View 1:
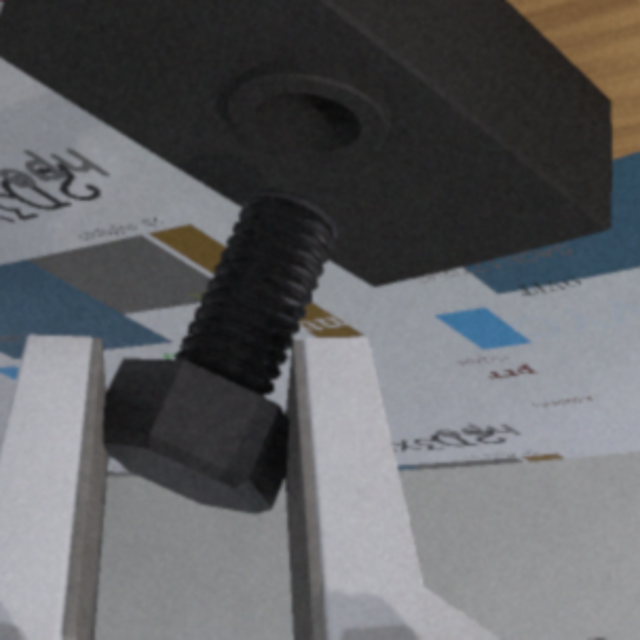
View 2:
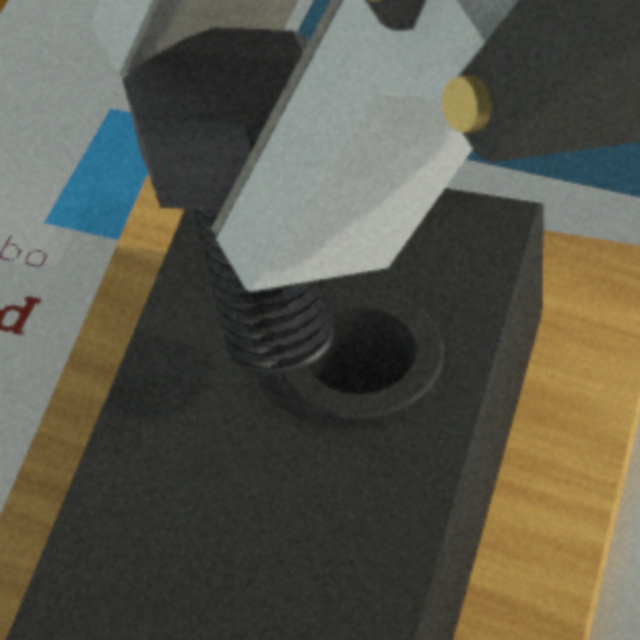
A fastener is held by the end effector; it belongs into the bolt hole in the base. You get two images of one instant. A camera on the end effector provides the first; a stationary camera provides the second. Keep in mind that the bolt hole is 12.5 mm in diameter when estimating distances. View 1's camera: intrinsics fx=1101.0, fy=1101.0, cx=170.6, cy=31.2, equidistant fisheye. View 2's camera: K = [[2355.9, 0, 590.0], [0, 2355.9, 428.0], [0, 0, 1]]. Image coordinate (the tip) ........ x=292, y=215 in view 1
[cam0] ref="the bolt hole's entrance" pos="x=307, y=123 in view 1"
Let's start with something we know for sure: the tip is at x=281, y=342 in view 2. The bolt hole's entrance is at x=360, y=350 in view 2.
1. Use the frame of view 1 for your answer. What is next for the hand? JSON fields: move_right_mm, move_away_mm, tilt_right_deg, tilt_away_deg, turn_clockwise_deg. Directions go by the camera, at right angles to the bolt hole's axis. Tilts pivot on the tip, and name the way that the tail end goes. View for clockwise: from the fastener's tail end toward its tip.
{"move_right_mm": -0.2, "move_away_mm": -9.3, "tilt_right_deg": 11, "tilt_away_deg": 0, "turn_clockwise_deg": 0}
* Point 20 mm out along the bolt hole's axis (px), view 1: x=278, y=283
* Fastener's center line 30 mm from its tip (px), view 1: x=192, y=444
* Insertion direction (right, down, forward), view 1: [0.21, -0.80, 0.57]
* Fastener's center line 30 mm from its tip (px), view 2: x=230, y=110
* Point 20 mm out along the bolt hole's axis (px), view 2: x=350, y=227
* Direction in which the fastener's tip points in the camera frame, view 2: [0.08, 0.74, 0.67]
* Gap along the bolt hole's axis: 7 mm
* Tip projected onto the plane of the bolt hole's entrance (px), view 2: x=286, y=384
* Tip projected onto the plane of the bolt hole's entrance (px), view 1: x=302, y=162

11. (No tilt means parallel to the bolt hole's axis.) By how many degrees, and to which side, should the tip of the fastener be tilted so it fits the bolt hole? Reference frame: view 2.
5° to the left
